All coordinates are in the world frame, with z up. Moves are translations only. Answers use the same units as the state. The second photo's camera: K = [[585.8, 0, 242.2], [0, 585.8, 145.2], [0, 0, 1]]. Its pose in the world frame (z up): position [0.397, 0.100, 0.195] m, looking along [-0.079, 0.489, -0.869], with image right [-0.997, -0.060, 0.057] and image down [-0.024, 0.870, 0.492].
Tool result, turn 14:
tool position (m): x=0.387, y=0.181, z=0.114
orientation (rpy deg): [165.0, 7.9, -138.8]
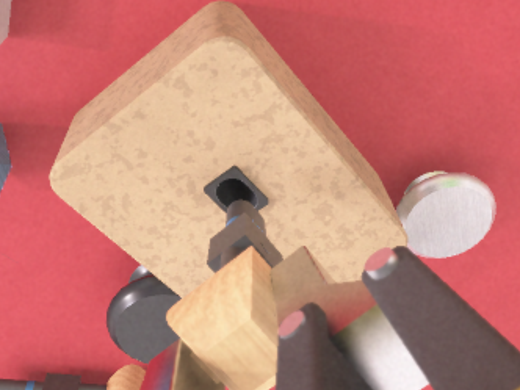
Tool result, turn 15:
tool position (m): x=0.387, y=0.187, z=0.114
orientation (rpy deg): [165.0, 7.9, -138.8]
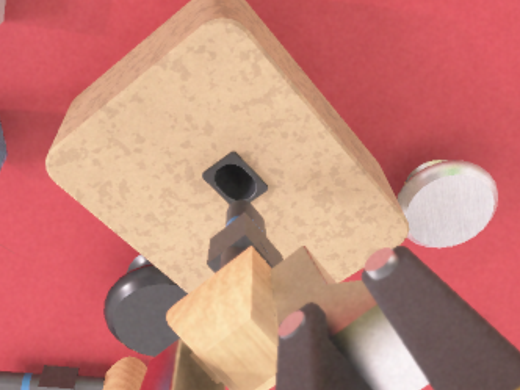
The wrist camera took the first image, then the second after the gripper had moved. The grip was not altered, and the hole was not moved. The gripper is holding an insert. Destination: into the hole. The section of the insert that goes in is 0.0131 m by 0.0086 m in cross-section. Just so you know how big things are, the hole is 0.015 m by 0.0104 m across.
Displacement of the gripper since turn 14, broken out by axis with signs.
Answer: x=0.000, y=0.006, z=0.000
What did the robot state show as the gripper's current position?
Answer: x=0.387, y=0.187, z=0.114
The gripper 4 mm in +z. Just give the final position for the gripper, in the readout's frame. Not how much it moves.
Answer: x=0.387, y=0.187, z=0.118
